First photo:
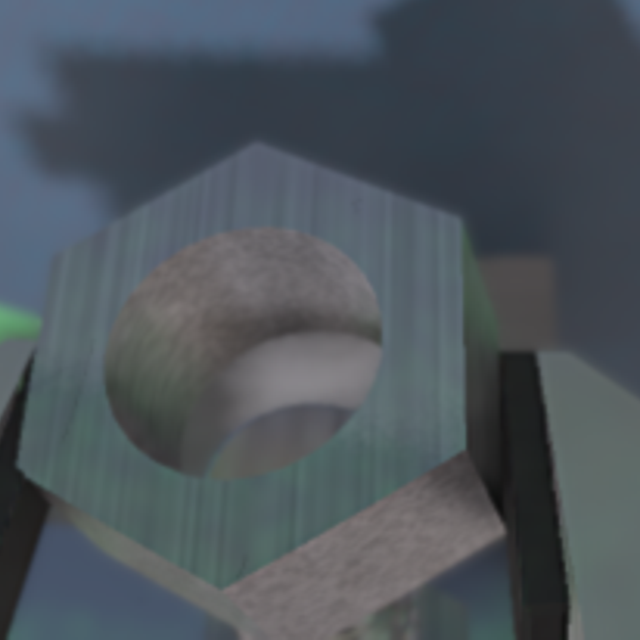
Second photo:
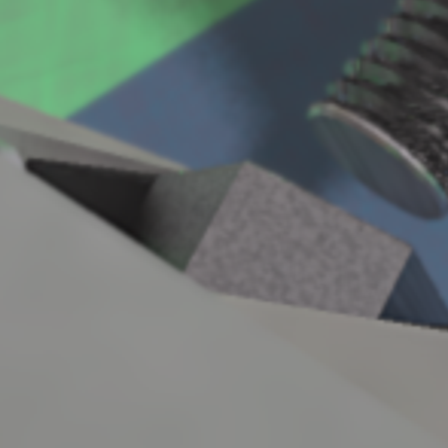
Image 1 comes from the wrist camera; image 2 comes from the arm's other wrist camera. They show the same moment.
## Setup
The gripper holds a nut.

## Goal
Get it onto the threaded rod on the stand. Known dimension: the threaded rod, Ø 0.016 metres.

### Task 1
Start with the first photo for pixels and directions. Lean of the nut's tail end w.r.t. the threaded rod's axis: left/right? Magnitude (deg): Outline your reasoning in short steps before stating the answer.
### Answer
Leading end at (303, 443)
10 mm back along its center line: (258, 375)
If it were straight, that would be at (294, 374)
The difference has a component of 36.7 px left
At about 17.12 px/mm, that's 36.7 / 17.12 = 2.1 mm
Its tail end leans asin(2.1 / 10) = 12° that way, so its leading end points right
Answer: 12° left

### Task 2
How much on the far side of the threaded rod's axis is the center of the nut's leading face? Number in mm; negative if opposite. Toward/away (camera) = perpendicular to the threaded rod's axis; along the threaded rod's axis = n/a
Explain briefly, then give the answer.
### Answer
The first photo: leading end at (303, 443), threaded rod at (310, 495)
The second photo: leading end at (310, 248), threaded rod at (374, 168)
Let g be the gap along the axis, d the offset away from the first photo's camera, and s the offset to the right in the first photo
s ≈ 0.0 mm
In the first photo it looks 3.5 mm out along the axis: 0.39 g + 0.92 d = 3.5
In the second photo it looks 8.9 mm out along the axis: 0.97 g + 0.19 d + 0.18 s = 8.9
Solving: g = 9.2 mm, d = -0.1 mm
Answer: -0.1
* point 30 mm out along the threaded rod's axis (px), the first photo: (283, 281)
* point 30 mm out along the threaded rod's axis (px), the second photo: (163, 438)
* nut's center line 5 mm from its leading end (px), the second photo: (285, 297)
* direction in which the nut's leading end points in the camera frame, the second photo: [0.42, -0.86, 0.28]
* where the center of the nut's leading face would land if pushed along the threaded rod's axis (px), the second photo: (374, 168)
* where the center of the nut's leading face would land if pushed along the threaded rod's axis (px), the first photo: (310, 496)
